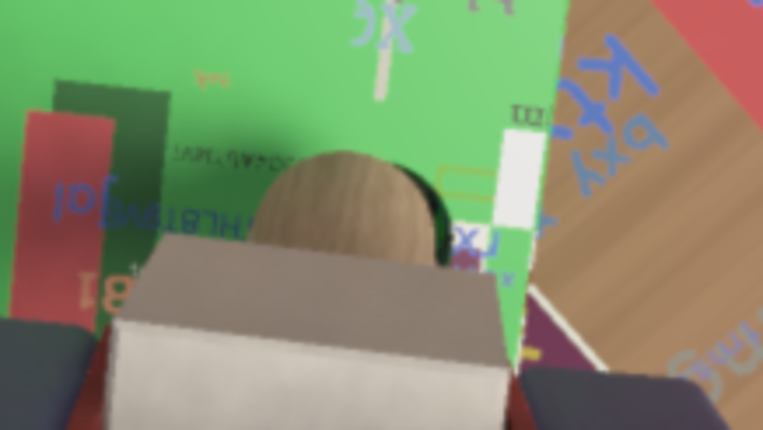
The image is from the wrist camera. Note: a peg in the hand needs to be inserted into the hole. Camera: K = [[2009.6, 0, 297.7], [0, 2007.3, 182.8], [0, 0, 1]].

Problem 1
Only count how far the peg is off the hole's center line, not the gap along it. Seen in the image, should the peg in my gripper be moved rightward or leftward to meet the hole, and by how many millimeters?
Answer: Rightward, 3.5 mm
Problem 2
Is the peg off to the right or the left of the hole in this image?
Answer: The left
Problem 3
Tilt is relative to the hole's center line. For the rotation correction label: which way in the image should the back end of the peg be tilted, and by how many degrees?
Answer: Right, 4°
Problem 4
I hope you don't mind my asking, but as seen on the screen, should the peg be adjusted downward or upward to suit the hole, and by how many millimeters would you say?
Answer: Downward, 5.4 mm
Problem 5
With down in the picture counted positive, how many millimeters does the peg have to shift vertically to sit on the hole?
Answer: 5.4 mm
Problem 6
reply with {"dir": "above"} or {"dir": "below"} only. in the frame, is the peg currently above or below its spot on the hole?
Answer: {"dir": "above"}
